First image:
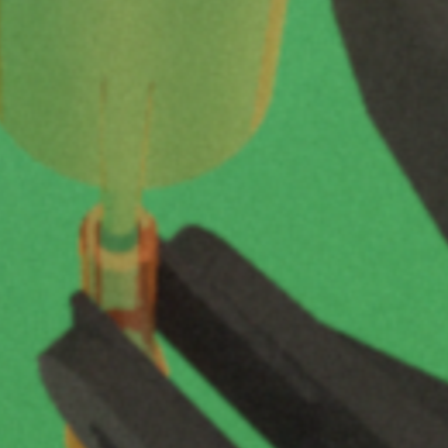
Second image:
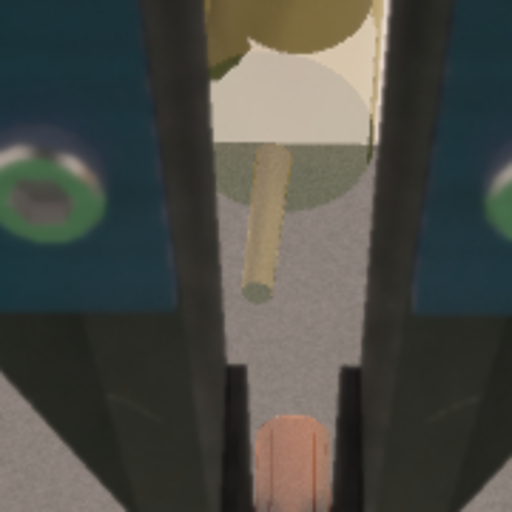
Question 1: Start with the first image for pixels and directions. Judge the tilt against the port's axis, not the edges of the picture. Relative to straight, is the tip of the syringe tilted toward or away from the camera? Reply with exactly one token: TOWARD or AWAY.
TOWARD
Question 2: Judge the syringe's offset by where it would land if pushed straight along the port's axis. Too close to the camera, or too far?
Too close.
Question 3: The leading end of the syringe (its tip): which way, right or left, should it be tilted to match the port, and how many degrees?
Right, 2°
